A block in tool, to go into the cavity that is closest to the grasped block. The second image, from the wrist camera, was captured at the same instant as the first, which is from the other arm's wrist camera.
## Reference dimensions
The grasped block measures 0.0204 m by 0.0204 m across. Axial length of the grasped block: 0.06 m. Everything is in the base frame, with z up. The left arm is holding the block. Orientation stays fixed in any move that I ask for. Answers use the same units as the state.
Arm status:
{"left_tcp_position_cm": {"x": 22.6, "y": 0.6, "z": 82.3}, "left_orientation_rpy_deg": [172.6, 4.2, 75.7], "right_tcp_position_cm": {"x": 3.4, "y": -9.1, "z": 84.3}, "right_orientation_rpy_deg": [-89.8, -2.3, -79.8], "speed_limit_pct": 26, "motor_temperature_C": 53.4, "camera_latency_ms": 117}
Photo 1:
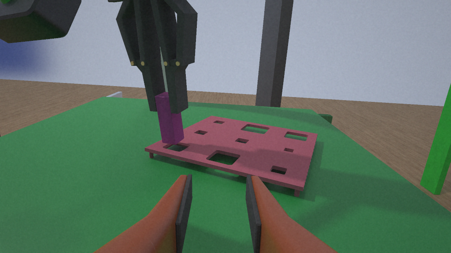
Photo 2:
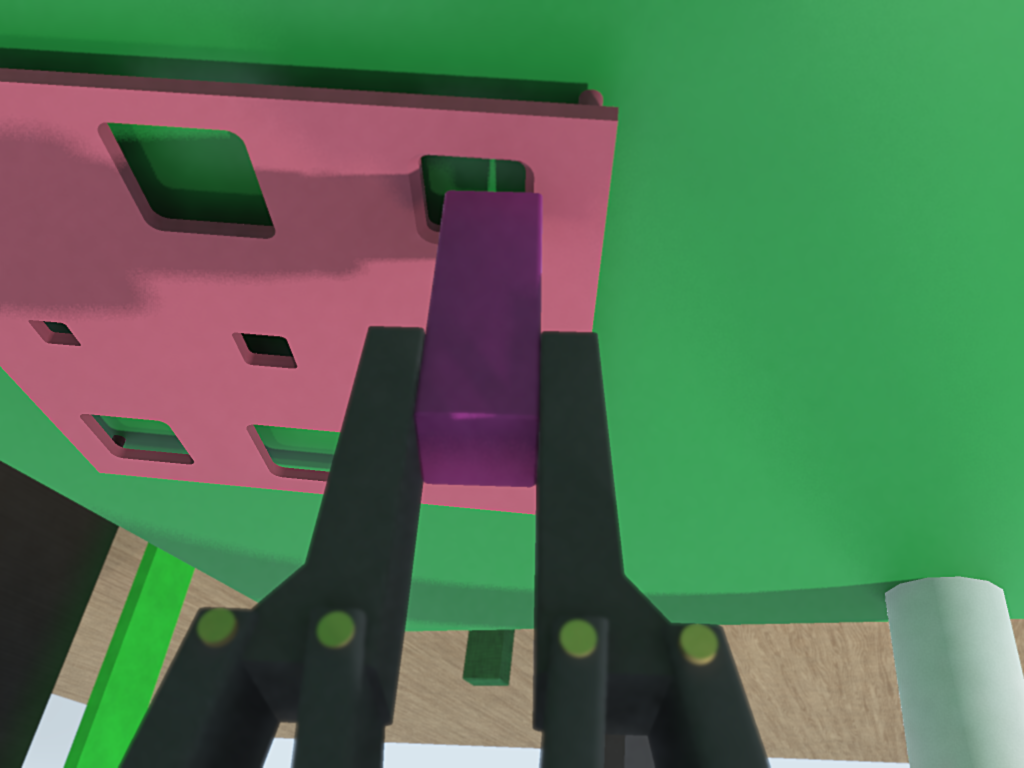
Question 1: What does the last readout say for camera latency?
117 ms
